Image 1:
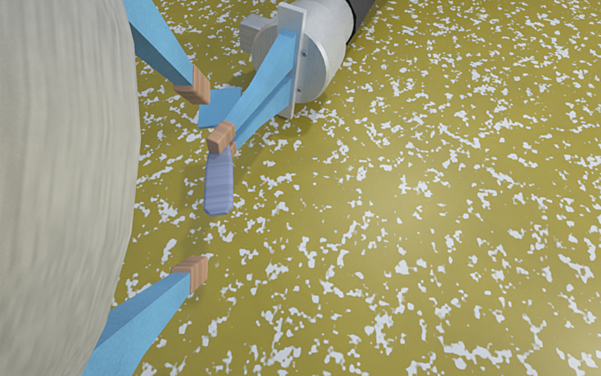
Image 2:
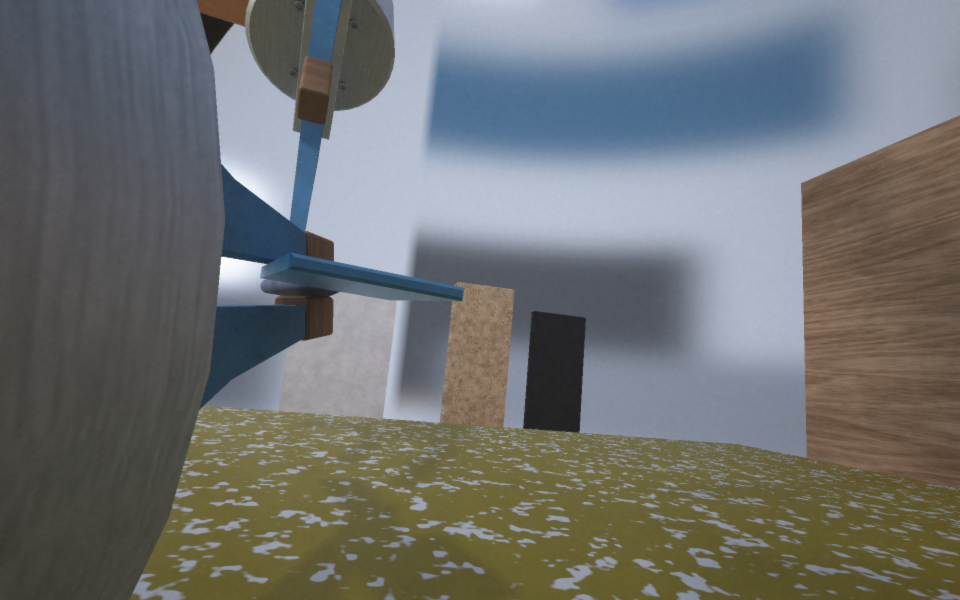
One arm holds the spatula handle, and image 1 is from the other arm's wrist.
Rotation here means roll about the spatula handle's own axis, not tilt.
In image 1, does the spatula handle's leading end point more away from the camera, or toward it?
toward
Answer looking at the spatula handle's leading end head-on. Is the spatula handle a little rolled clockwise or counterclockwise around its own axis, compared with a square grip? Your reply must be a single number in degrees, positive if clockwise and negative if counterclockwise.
-9
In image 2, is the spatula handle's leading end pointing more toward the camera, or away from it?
away
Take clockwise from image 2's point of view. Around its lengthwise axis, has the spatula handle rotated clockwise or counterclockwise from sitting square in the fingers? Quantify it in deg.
clockwise, 9°
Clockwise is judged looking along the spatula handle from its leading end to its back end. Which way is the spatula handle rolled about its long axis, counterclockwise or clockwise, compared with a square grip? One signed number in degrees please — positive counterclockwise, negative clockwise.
9
